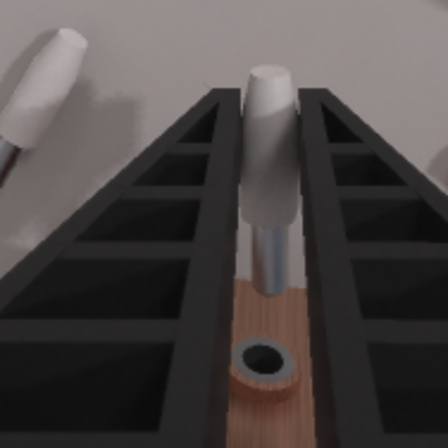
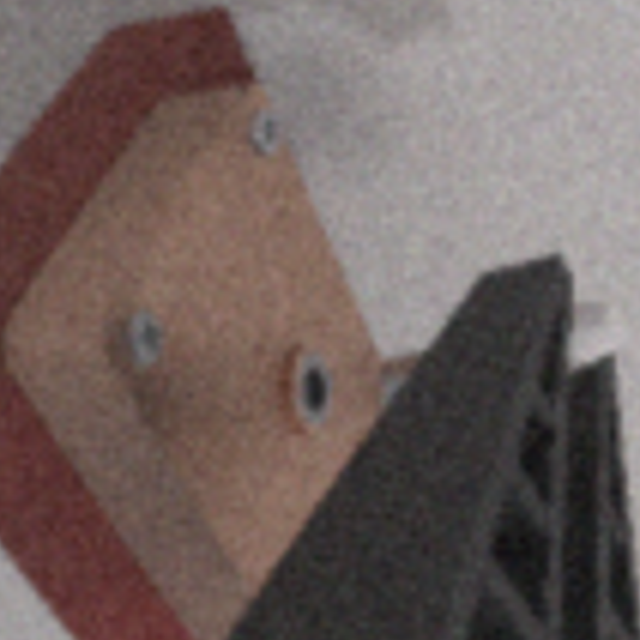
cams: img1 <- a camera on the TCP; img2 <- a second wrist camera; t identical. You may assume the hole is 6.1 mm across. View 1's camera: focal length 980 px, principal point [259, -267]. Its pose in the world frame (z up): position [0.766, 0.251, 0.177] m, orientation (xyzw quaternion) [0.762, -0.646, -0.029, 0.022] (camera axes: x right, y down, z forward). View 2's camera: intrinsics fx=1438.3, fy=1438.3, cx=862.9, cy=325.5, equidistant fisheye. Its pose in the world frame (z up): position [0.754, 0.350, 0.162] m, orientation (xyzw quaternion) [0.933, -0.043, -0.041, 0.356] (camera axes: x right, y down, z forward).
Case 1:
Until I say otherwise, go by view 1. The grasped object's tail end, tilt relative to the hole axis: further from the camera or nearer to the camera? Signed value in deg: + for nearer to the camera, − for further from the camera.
-3.7

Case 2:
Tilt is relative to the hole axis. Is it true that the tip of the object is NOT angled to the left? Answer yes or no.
yes

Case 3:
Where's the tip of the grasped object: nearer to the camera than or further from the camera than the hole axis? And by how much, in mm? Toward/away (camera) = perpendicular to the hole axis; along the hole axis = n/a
0 mm
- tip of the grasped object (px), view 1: [270, 289]
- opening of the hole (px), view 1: [263, 359]
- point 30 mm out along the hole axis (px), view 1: [292, 162]
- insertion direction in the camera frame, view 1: [-0.14, 0.99, 0.07]
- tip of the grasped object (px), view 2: [386, 380]
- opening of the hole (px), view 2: [315, 389]
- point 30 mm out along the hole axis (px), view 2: [531, 376]
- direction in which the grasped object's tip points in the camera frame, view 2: [-0.96, 0.23, 0.16]
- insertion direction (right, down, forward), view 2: [-0.99, 0.07, 0.12]
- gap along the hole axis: 10 mm
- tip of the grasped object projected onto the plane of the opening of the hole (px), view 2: [315, 384]
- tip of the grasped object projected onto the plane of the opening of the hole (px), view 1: [260, 356]

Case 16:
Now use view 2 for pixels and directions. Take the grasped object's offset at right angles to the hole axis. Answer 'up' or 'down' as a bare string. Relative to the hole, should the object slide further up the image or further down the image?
down

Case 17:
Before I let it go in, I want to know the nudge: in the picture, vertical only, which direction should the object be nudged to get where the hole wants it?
Down

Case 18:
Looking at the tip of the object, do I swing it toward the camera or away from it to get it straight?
Toward

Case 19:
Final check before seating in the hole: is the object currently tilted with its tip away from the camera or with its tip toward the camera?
It is tilted with its tip 2.4° away from the camera.
